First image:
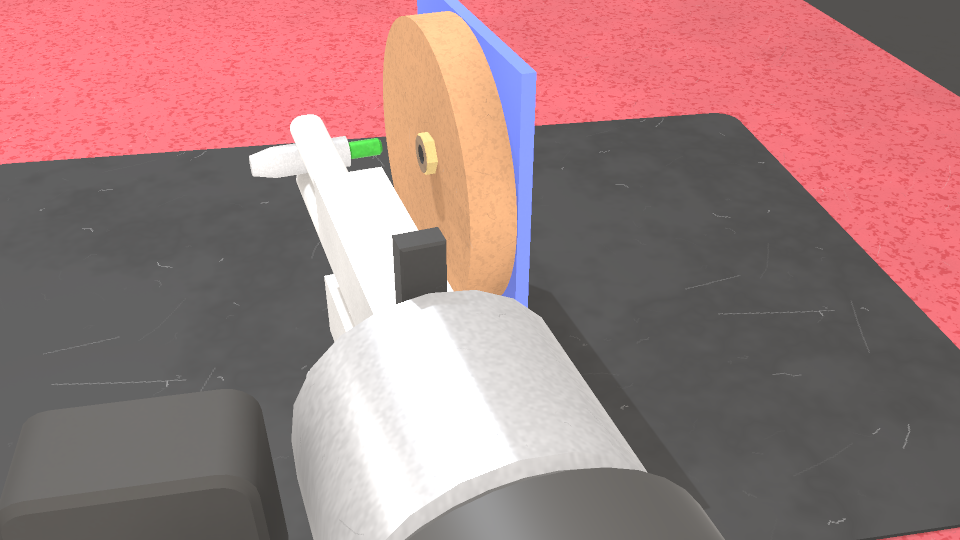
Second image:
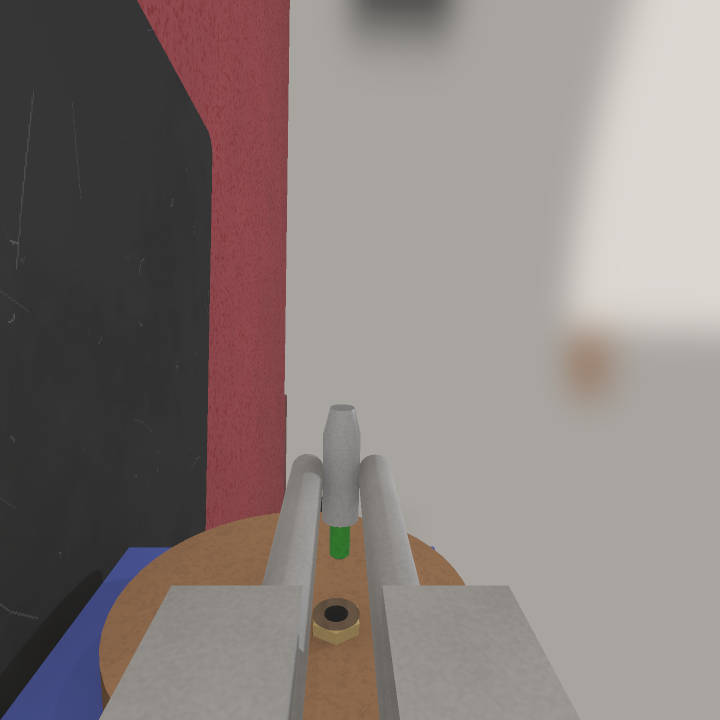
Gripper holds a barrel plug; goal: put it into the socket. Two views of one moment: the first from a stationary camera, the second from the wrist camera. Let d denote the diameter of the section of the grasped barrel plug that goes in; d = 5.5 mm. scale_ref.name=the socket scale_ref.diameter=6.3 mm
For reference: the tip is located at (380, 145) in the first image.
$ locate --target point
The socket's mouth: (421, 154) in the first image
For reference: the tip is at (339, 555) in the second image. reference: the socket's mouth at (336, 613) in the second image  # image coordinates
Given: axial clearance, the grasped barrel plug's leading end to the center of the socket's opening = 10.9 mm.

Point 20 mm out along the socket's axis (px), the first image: (359, 164)
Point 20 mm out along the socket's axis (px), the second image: (337, 542)
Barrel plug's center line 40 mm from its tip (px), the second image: (342, 413)
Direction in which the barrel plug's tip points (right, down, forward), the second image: [-0.03, 0.98, 0.18]
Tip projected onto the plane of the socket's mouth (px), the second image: (338, 591)
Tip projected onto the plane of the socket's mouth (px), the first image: (413, 140)
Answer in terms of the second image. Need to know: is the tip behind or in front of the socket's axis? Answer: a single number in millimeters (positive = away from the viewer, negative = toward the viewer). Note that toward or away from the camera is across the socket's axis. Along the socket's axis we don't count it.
+8.8
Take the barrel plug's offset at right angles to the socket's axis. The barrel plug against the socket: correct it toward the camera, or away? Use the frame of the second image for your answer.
toward the camera
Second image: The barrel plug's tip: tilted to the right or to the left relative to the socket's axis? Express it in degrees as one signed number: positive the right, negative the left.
0
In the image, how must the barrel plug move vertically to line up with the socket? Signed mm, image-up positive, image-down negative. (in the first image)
-4.6 mm
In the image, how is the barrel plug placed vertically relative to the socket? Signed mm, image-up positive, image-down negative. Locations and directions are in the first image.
+4.6 mm
